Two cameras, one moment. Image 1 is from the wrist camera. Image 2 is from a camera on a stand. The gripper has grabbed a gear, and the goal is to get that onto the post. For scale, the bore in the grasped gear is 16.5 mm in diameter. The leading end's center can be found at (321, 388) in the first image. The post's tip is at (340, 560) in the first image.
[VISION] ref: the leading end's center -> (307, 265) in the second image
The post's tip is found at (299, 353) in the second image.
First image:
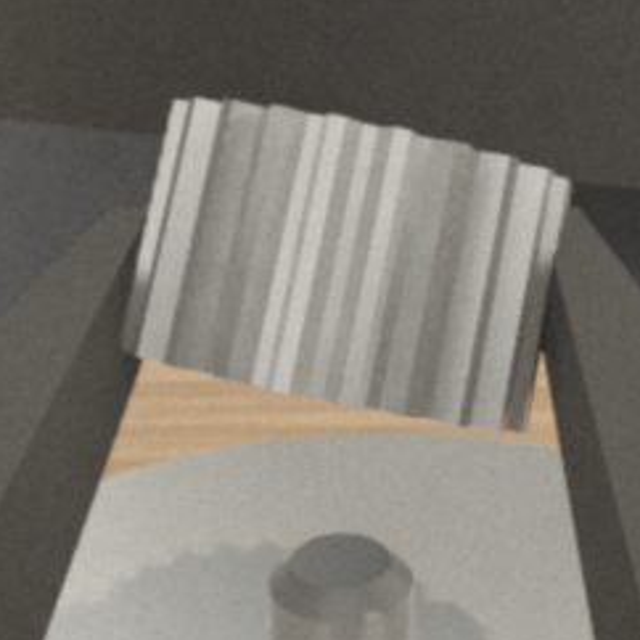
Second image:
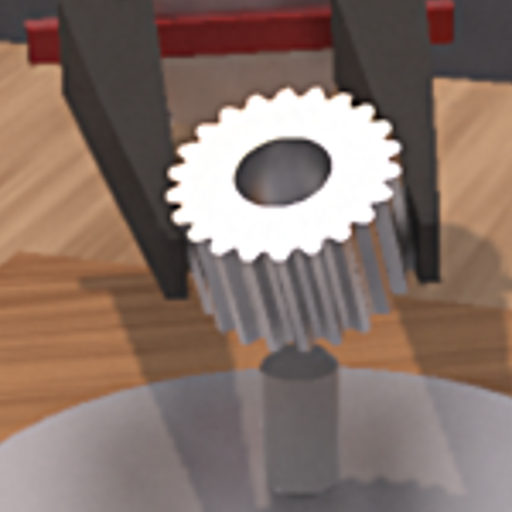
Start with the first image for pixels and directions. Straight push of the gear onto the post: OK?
No. Tilt the gear's top 13° left and 23° to the near side, pivoting on its leading end. Move the gear 1.5 mm right and 1.4 mm to the near side. Then slide it straight on.
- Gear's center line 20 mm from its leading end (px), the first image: (368, 165)
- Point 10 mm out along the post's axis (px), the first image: (339, 457)
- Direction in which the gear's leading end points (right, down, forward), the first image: [-0.20, 0.96, -0.18]
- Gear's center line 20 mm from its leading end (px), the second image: (284, 179)
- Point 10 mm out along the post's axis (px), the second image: (297, 296)
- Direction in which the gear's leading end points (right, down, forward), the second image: [0.17, 0.74, 0.65]
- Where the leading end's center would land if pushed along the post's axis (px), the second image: (309, 355)
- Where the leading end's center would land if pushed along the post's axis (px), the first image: (324, 551)

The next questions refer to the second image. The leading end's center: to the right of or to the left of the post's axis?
Right

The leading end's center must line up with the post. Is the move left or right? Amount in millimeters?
Left, 1.7 mm
